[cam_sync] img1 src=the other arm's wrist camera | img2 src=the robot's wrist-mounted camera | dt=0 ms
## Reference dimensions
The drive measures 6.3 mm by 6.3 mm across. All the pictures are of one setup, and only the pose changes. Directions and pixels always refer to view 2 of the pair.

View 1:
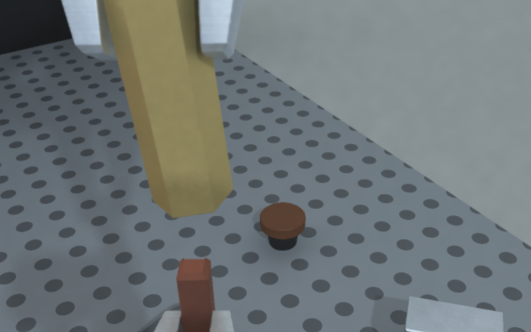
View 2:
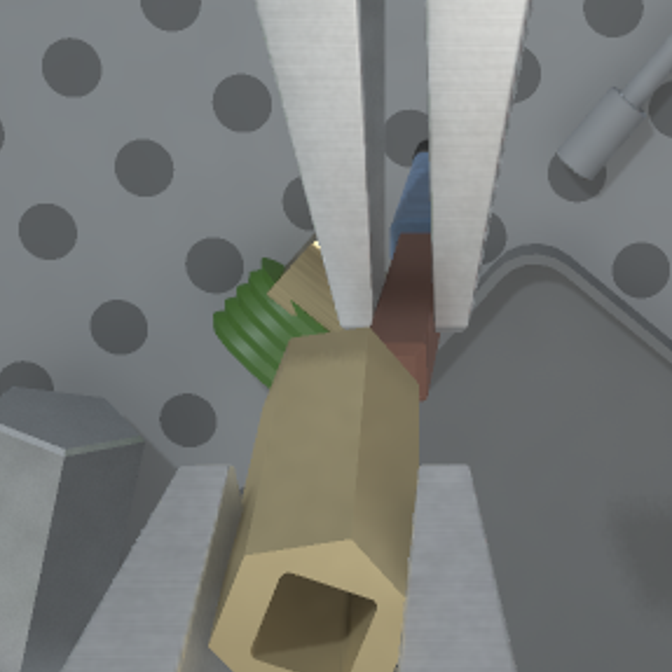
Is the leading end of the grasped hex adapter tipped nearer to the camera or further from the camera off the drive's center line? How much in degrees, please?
2° further
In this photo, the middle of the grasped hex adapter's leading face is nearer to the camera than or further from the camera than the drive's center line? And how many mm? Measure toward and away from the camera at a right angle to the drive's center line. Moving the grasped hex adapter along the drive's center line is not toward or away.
5.2 mm nearer
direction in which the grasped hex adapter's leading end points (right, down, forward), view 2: [-0.09, -0.28, 0.95]

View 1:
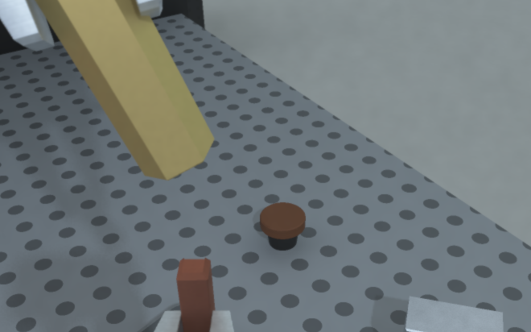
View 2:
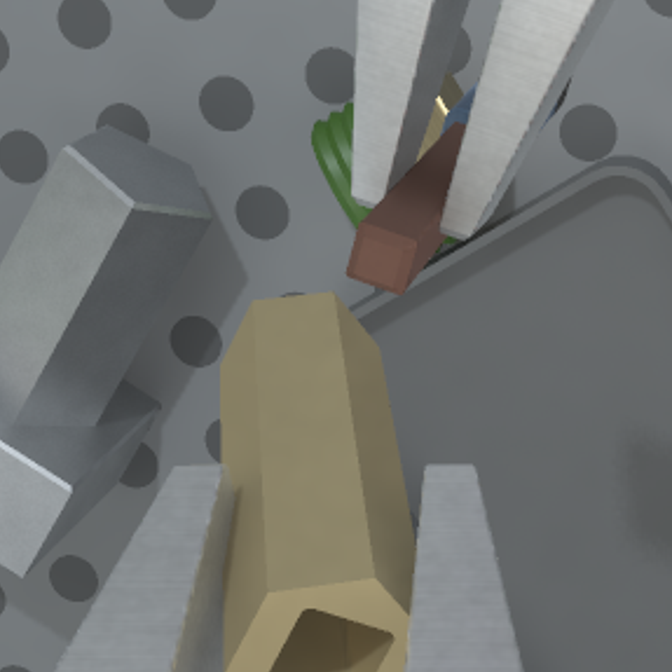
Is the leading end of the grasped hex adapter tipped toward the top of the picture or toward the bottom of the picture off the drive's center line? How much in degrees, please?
6° up
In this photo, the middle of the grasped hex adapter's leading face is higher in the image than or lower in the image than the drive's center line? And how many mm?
0.0 mm
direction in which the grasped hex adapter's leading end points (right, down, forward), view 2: [-0.19, -0.42, 0.89]

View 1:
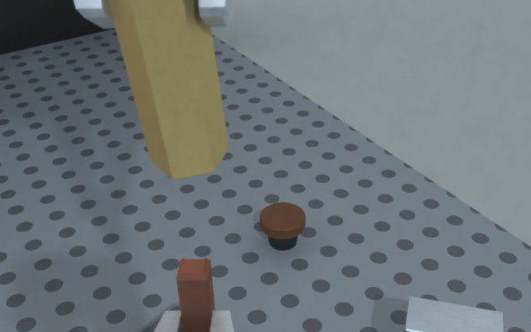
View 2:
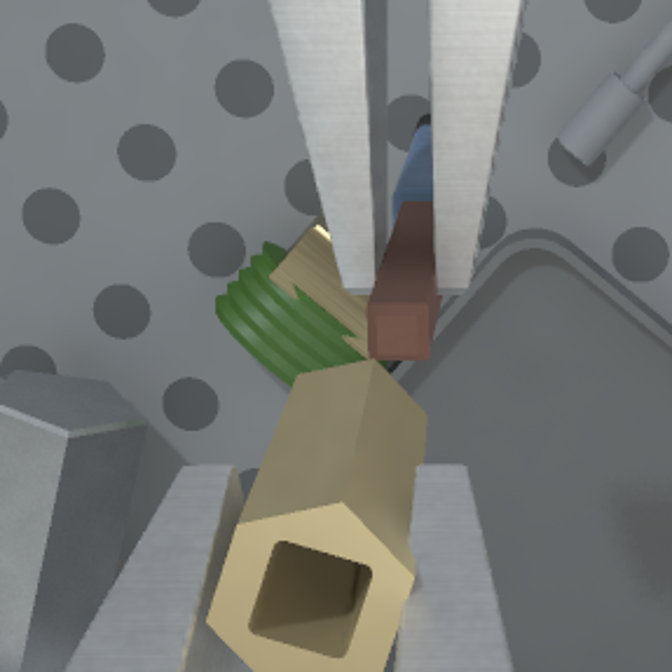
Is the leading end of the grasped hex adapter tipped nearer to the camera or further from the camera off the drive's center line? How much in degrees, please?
8° further
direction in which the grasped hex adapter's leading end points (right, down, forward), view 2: [-0.07, -0.16, 0.98]
